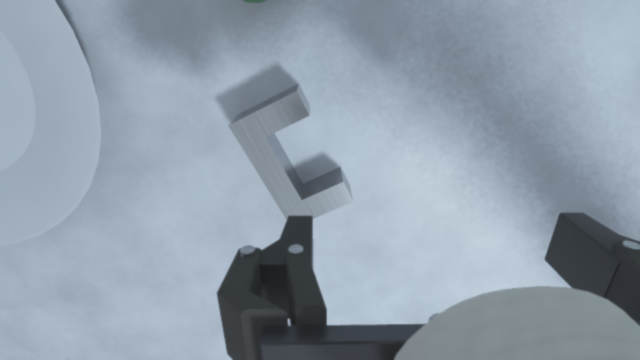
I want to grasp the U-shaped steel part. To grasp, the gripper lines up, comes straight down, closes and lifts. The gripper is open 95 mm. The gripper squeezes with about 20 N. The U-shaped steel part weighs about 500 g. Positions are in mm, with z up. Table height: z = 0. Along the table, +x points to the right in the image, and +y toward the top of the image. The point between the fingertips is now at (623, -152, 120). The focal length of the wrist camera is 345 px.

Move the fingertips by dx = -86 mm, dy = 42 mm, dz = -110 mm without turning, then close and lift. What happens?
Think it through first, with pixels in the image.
Open fingertips: (178, 85) and (328, 84)
Their height above the table: 10 mm
Way in: clear.
The fingers overlap it by 16 mm from their tips.
They meet a corner or a slope.
That's too steep for friction to hold.
Answer: It slips out as the fingers close.
